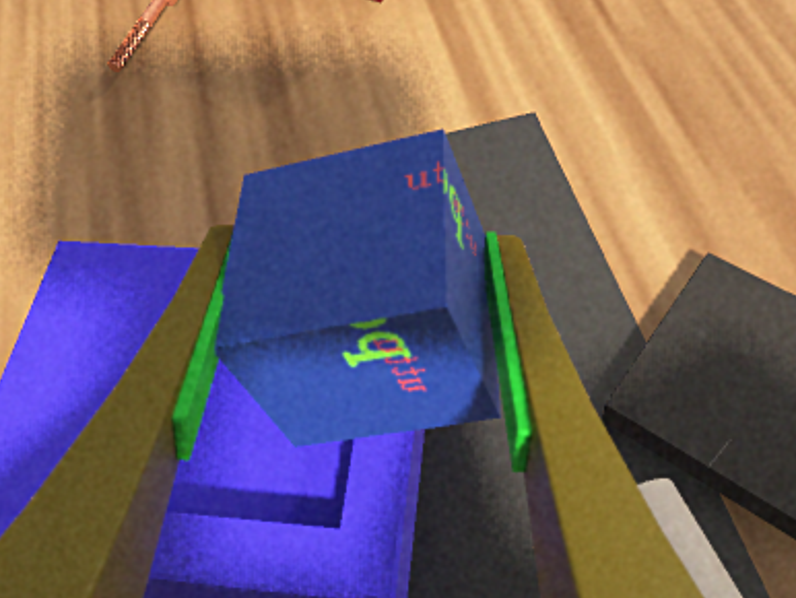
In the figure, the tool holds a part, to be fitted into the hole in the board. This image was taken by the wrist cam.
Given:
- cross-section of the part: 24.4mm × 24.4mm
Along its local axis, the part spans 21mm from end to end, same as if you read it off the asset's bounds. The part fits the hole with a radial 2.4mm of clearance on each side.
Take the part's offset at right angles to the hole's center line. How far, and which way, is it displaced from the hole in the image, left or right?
20.3 mm right

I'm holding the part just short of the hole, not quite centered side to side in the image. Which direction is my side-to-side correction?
Leftward.

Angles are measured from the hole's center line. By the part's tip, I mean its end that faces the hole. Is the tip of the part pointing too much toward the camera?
Yes

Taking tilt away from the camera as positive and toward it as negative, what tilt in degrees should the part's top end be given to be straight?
-10°

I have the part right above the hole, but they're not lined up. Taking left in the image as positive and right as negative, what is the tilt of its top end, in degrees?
12°

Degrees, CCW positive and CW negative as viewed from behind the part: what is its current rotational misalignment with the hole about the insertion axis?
7°
